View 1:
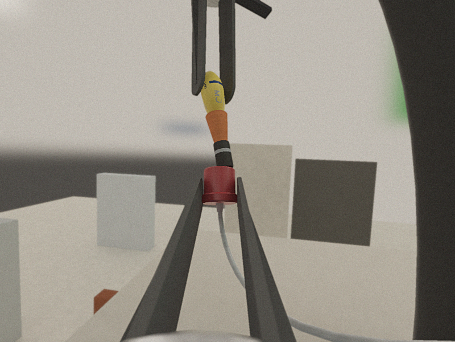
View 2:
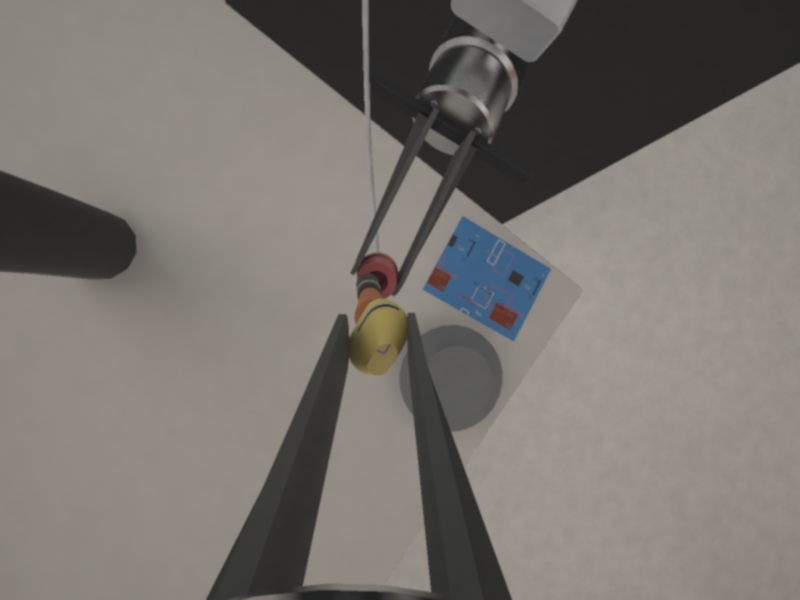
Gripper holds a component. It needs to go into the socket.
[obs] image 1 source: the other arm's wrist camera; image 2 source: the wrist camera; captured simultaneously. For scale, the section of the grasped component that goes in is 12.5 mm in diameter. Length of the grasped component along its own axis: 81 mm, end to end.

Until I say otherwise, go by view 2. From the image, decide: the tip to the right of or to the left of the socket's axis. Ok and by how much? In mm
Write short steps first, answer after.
Tip at (367, 283), socket at (376, 281)
Gap along the axis ≈ 2.2 mm
Pushed straight in, it lands at (367, 282)
Its miss has a component of 9.2 px to the left
Scale that way ≈ 1.78 px/mm
Offset = 9.2 / 1.78 = 5.2 mm
Final answer: 5.2 mm left
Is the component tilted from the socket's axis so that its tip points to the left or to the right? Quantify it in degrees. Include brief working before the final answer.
Tip at (367, 283)
50 mm back along its center line: (375, 322)
If it were straight, that would be at (361, 312)
The difference has a component of 13.6 px to the right
At about 2.29 px/mm, that's 13.6 / 2.29 = 5.9 mm
Its tail end leans asin(5.9 / 50) = 7° that way, so its tip points to the left
Final answer: 7° left
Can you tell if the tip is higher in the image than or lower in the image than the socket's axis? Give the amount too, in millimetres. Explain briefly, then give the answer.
Tip at (367, 283), socket at (376, 281)
Gap along the axis ≈ 2.2 mm
Pushed straight in, it lands at (367, 282)
Its miss has a component of 1.0 px toward the bottom of the picture
Scale that way ≈ 1.73 px/mm
Offset = 1.0 / 1.73 = 0.6 mm
Final answer: 0.6 mm lower
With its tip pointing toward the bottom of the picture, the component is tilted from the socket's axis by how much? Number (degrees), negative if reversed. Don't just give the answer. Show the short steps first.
Tip at (367, 283)
50 mm back along its center line: (375, 322)
If it were straight, that would be at (361, 312)
The difference has a component of 10.8 px toward the bottom of the picture
At about 2.16 px/mm, that's 10.8 / 2.16 = 5.0 mm
Its tail end leans asin(5.0 / 50) = 6° that way, so its tip points toward the top of the picture
Final answer: -6
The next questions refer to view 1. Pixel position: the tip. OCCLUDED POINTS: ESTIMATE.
(225, 168)
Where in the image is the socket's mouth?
(219, 170)
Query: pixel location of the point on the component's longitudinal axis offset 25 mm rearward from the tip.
(220, 137)
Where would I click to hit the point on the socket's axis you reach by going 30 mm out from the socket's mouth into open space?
(219, 131)
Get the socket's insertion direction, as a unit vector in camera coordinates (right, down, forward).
[0.01, 0.97, -0.25]
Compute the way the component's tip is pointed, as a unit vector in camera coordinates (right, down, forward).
[0.17, 0.95, -0.28]
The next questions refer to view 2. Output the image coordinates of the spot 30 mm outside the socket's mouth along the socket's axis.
(374, 296)
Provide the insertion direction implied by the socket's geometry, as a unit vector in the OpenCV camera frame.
[-0.03, -0.28, 0.96]
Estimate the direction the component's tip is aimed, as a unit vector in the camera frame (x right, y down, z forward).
[-0.15, -0.37, 0.92]
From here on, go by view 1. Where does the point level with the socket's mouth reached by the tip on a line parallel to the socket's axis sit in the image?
(225, 171)
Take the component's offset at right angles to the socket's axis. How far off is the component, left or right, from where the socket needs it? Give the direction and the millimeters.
4.3 mm right
